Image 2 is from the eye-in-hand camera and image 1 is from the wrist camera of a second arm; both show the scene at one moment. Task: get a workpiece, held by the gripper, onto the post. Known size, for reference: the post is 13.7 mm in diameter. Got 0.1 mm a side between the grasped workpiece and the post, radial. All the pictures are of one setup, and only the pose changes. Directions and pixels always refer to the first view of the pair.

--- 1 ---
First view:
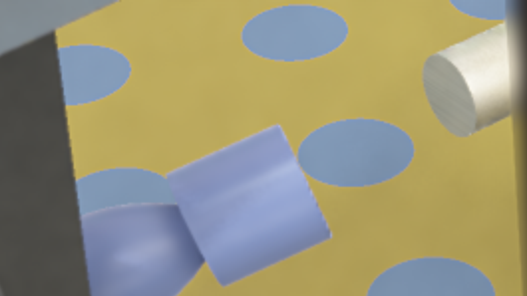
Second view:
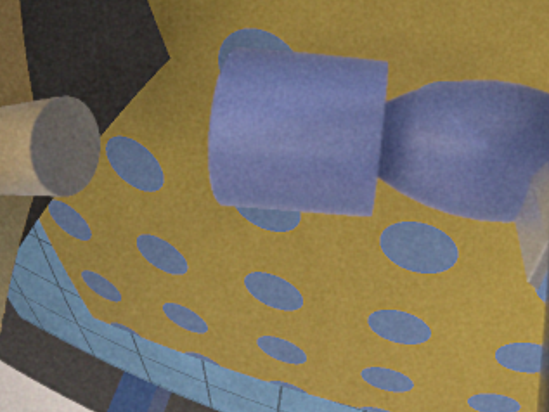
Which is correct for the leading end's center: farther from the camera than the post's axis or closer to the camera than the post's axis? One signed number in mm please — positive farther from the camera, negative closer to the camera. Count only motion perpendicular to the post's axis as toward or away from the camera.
3.9
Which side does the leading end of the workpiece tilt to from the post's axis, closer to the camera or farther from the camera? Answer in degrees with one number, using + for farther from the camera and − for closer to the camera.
-24
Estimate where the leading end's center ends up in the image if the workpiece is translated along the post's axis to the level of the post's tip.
(444, 115)

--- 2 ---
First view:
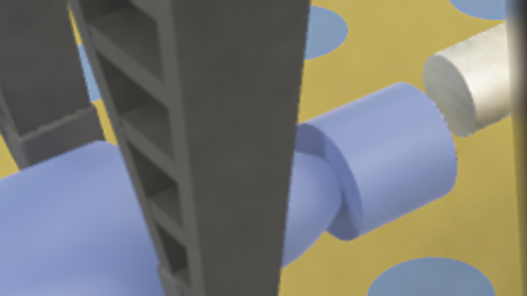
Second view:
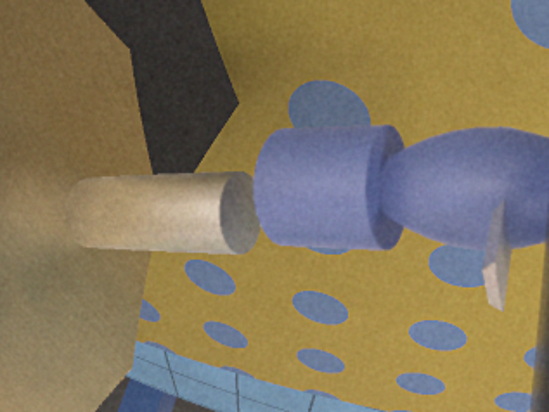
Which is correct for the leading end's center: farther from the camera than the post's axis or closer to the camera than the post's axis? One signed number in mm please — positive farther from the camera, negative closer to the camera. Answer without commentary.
0.3
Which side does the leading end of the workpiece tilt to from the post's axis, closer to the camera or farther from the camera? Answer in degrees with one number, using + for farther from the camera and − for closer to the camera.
3
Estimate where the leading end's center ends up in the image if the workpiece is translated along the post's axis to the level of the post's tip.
(459, 121)

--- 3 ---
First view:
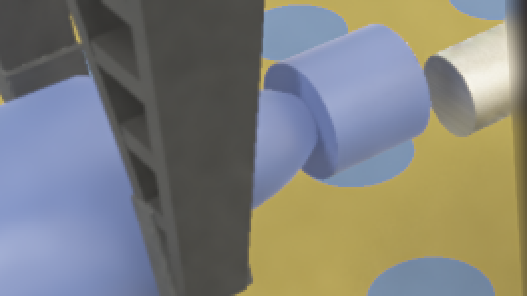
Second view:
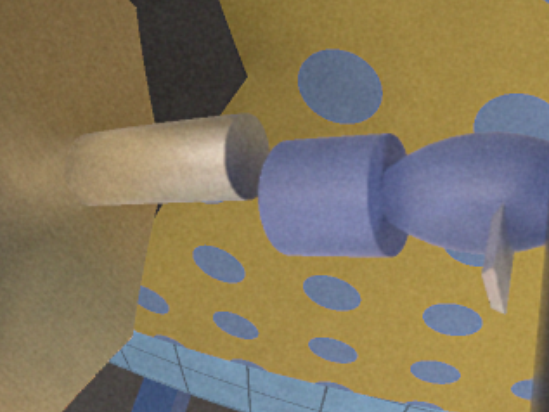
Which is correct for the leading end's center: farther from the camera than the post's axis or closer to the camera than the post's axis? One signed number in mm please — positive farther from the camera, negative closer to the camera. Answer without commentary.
7.1
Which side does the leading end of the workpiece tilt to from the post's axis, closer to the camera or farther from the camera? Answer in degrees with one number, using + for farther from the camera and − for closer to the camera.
4
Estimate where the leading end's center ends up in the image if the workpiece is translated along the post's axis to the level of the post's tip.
(413, 71)

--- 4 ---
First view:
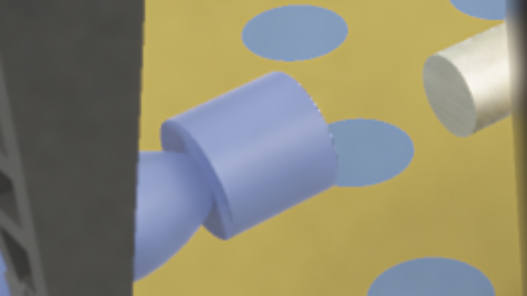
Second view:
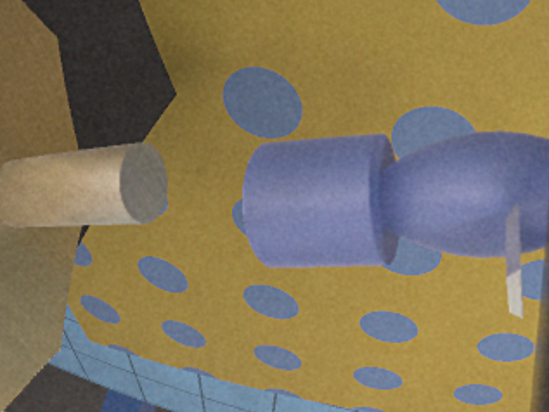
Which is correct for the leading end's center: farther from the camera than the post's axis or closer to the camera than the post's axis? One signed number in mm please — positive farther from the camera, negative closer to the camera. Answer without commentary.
0.3
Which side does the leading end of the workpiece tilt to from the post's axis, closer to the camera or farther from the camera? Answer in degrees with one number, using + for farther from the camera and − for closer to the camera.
-2
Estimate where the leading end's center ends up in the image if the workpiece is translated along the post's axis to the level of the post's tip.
(435, 69)

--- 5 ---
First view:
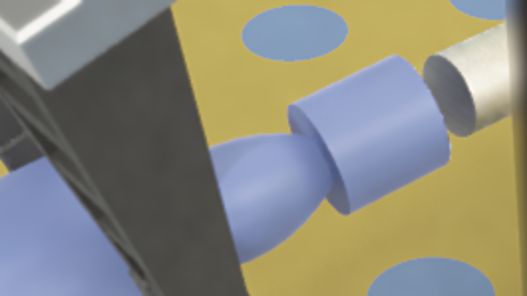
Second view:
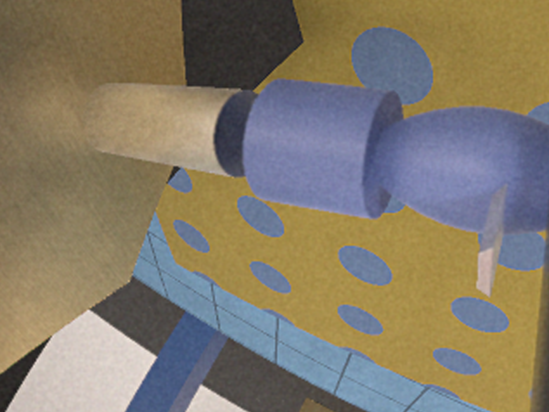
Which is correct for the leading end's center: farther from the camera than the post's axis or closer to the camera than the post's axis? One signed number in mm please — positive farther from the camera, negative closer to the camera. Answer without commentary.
2.0
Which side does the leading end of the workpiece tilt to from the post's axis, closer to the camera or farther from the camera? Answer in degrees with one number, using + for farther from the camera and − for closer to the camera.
-11
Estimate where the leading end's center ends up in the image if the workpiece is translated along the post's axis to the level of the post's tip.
(443, 99)

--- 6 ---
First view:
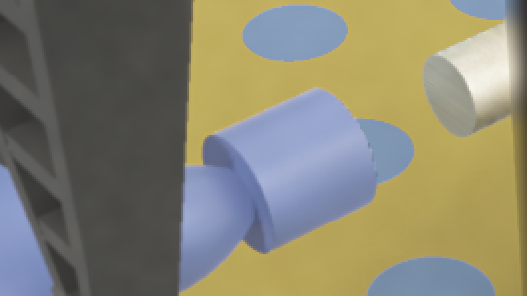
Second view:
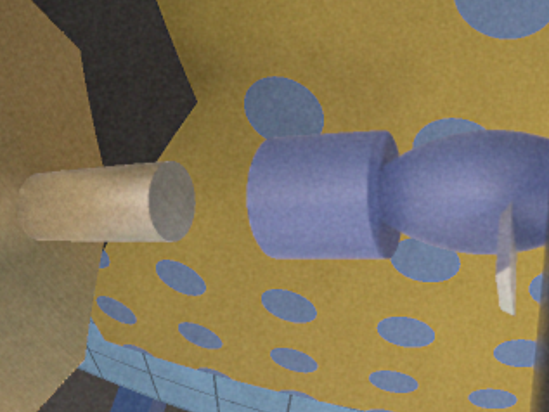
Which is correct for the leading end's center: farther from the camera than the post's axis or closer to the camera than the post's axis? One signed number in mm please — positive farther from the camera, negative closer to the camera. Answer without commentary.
0.0
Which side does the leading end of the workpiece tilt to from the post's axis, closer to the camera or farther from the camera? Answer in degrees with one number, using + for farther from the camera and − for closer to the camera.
0
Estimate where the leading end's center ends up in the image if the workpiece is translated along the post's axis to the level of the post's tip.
(449, 96)
